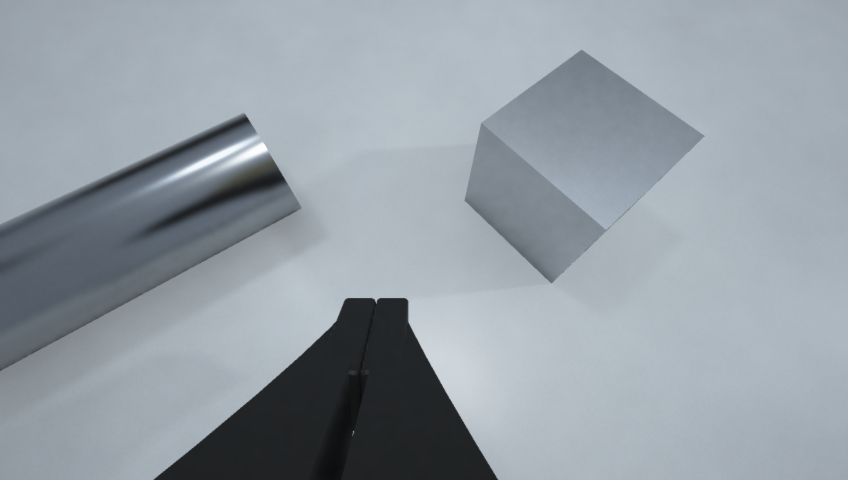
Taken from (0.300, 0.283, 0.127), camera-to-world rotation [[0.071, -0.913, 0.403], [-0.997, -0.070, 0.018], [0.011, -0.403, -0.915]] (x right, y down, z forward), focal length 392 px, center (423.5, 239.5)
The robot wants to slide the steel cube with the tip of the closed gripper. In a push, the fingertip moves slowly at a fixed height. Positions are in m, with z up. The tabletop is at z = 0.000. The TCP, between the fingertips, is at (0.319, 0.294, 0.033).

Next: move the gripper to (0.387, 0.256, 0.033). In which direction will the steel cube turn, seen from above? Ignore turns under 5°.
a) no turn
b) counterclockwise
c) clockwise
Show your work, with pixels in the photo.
The push goes from (377, 320) to (526, 112).
In the photo, it goes mostly up.
The center of mass is at (565, 173). Projected to the push's height, it's at (578, 151).
The push's line passes left of the center of mass.
Pushing up, left of the center of mass, turns it clockwise.
Answer: c

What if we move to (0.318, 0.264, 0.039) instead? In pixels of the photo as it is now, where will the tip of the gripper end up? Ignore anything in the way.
(510, 328)

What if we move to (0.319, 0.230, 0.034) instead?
(649, 340)

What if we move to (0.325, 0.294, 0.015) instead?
(385, 312)

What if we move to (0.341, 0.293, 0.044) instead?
(390, 219)
